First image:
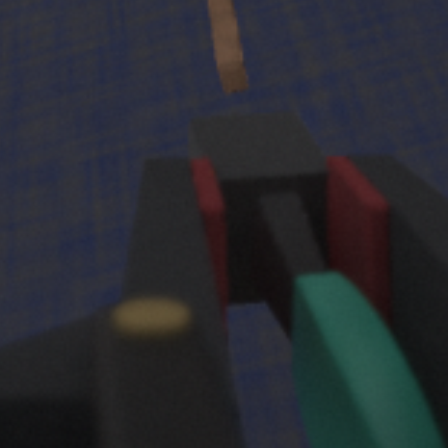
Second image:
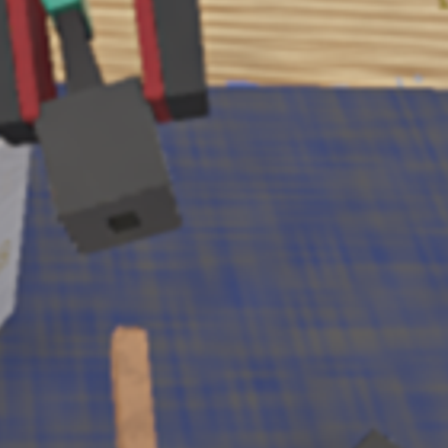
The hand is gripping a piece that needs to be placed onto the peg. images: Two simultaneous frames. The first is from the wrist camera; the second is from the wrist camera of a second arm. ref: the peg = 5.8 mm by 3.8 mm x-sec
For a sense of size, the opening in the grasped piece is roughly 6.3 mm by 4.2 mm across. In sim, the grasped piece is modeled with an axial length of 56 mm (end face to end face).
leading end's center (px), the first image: (242, 170)
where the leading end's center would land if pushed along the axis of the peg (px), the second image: (132, 340)
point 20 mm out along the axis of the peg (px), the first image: (248, 176)
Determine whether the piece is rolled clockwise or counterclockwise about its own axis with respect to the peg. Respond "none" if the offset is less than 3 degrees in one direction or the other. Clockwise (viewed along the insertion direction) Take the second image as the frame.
clockwise
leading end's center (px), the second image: (123, 222)
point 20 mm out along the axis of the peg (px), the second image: (116, 201)
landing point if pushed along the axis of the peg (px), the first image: (229, 87)
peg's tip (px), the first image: (233, 80)
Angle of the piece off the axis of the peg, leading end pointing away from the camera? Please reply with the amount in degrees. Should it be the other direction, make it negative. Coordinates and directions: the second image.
12
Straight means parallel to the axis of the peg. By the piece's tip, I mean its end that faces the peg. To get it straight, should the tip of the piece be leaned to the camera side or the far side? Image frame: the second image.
Lean it 12° to the camera side.
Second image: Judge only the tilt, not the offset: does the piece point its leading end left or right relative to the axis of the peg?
right
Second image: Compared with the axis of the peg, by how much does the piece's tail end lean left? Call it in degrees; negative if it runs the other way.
9
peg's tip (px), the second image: (127, 335)
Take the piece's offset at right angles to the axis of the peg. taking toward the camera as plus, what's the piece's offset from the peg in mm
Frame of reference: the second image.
-1.3 mm
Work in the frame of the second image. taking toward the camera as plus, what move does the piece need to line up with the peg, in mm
+1.3 mm
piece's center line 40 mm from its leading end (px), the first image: (347, 389)
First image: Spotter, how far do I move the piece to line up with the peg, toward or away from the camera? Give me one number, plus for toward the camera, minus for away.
+1.2 mm
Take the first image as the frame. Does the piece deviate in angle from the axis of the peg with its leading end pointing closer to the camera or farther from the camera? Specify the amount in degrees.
farther, 12 degrees
